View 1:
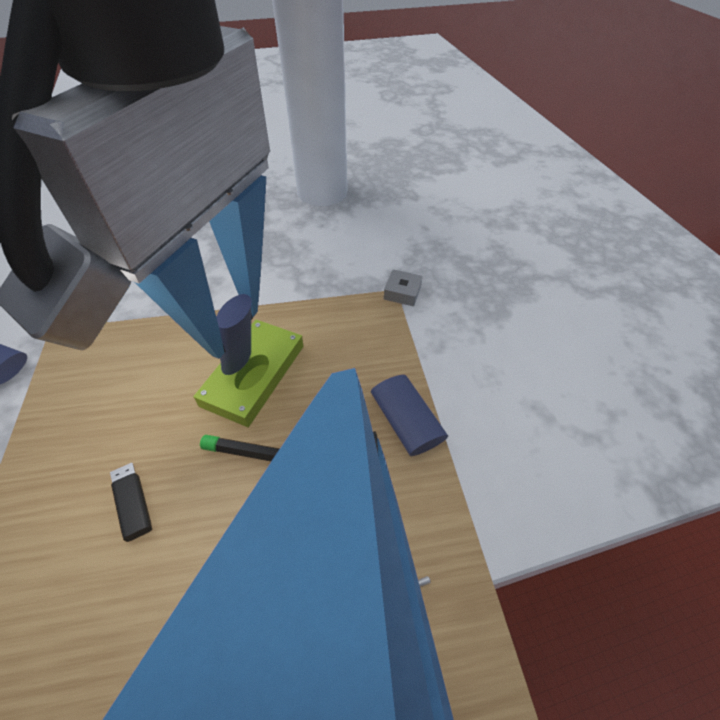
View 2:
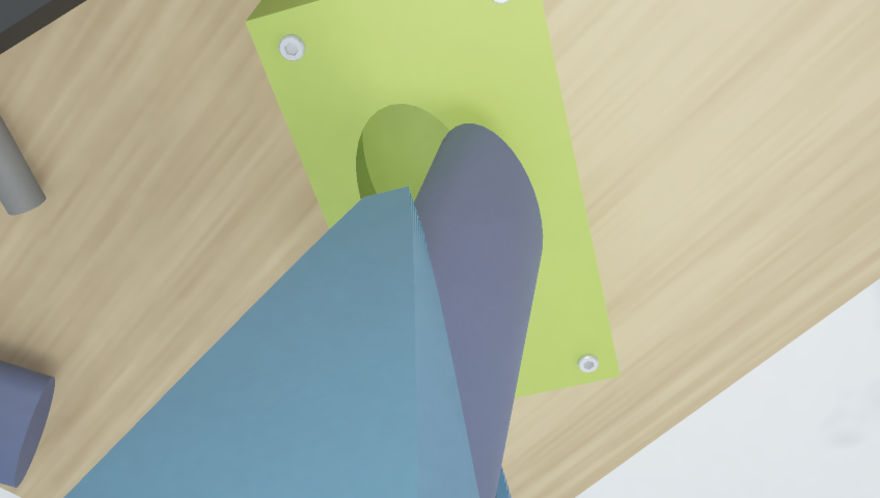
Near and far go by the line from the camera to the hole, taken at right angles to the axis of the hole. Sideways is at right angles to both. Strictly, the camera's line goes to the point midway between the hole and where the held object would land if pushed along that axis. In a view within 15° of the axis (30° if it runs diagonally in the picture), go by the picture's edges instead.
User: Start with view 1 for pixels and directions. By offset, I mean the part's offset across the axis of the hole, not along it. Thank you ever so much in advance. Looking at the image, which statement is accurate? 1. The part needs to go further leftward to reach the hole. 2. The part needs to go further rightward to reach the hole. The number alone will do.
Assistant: 2
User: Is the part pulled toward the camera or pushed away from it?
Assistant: pushed
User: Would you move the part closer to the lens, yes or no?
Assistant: Yes
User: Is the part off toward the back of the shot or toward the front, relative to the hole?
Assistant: Toward the back
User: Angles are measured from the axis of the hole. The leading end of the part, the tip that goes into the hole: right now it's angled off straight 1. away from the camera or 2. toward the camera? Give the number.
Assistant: 1
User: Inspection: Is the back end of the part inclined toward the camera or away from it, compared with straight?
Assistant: The back end is inclined 9° toward the camera.
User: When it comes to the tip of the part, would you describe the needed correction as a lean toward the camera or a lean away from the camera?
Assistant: Toward
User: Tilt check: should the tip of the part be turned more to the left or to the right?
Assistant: right
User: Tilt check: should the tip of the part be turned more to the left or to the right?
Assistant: right
